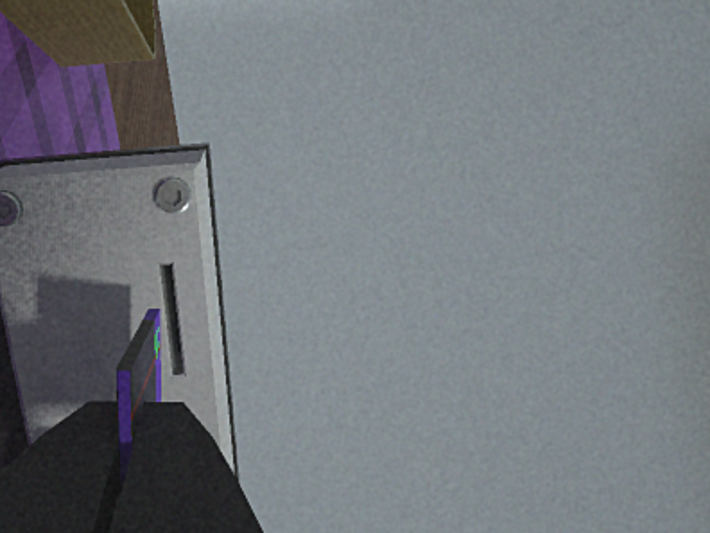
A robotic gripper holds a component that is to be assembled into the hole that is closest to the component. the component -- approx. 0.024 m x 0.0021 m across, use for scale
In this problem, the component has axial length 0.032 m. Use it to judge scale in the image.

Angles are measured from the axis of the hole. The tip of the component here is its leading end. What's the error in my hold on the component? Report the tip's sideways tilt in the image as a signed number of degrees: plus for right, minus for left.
2°

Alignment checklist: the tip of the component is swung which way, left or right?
right

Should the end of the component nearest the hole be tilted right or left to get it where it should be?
left

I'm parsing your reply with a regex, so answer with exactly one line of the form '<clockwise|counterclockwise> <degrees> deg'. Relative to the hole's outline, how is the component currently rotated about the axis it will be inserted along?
clockwise 5 deg

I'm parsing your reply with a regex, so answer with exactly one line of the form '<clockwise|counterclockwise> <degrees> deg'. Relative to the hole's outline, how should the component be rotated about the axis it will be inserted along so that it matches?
counterclockwise 5 deg

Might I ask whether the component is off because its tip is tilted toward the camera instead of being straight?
No

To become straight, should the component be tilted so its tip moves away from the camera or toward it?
It should be tilted so its tip moves toward the camera.

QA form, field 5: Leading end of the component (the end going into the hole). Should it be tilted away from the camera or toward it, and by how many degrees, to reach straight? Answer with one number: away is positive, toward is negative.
-5°

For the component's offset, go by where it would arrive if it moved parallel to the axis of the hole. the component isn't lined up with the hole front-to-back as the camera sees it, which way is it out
back, away from the camera

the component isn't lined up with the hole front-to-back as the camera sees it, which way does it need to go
forward, toward the camera
